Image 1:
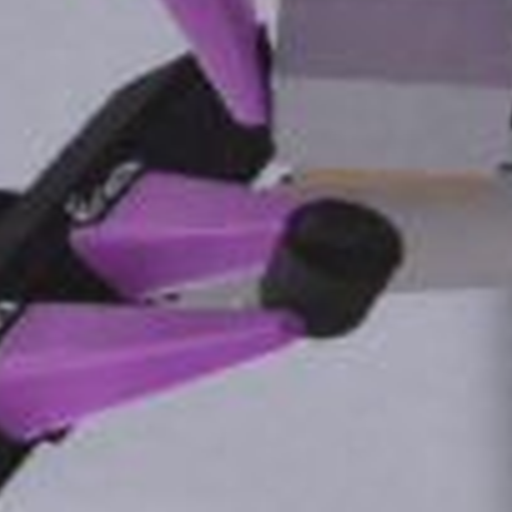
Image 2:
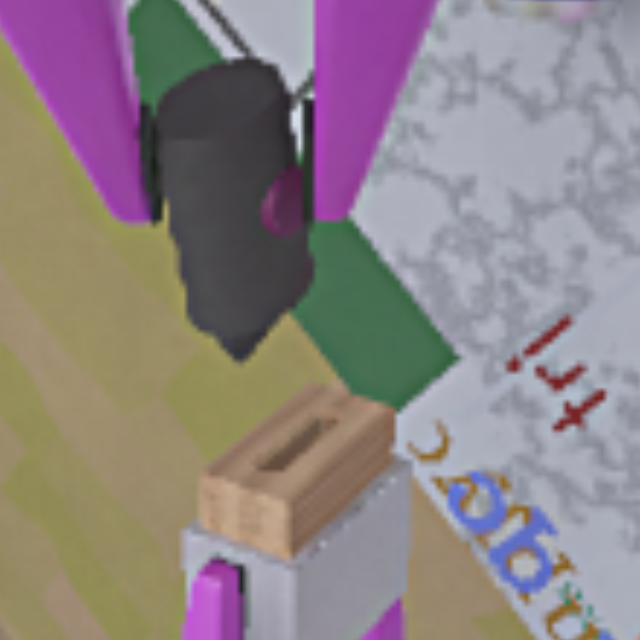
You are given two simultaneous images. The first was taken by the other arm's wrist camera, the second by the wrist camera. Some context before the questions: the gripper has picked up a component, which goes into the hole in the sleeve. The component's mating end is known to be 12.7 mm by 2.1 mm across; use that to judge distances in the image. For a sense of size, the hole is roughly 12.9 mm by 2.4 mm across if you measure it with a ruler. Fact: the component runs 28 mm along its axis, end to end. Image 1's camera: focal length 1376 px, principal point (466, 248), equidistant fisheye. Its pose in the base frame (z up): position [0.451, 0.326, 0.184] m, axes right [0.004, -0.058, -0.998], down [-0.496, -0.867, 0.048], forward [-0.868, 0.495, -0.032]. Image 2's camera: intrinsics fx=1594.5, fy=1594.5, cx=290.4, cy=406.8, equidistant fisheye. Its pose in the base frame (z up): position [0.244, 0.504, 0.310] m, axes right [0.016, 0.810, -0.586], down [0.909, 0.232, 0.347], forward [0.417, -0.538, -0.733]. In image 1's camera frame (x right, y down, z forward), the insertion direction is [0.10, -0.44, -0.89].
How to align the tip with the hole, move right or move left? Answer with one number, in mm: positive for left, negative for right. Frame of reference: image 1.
-3.0

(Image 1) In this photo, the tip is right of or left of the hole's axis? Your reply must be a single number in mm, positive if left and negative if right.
3.0

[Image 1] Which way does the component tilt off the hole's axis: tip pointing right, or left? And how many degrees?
right, 12°

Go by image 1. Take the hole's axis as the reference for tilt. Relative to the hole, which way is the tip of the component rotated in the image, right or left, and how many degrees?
Right, 12 degrees

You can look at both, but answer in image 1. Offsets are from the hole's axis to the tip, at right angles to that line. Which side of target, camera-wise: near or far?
Near.

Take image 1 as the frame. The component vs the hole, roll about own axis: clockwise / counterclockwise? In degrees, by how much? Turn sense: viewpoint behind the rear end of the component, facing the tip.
counterclockwise, 4°

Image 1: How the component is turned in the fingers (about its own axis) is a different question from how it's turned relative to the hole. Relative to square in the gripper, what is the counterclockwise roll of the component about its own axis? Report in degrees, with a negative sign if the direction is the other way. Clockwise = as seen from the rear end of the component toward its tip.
-28
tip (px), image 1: (355, 219)
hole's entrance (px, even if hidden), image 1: (385, 149)
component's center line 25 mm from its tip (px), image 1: (314, 297)
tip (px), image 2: (259, 334)
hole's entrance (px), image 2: (300, 438)
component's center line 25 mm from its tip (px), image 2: (222, 121)
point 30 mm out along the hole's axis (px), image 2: (297, 175)
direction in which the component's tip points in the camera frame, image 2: [0.12, 0.75, 0.65]
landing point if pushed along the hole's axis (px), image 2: (262, 445)
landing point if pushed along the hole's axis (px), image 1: (358, 168)
